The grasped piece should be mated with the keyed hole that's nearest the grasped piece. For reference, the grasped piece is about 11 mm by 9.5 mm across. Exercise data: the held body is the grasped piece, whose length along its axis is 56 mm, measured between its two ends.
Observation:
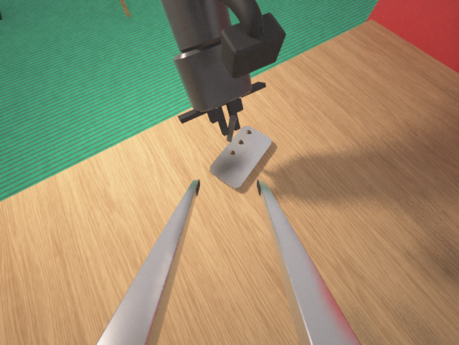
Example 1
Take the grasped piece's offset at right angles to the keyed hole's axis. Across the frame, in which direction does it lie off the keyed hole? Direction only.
left
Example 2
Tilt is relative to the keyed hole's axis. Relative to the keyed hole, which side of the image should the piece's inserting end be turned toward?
Right
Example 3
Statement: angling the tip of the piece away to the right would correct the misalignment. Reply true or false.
true
